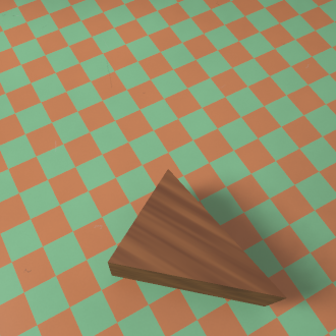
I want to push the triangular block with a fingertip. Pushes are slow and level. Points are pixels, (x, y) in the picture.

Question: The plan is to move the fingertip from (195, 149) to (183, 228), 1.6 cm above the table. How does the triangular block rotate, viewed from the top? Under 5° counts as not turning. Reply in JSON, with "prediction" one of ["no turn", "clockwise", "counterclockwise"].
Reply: {"prediction": "counterclockwise"}
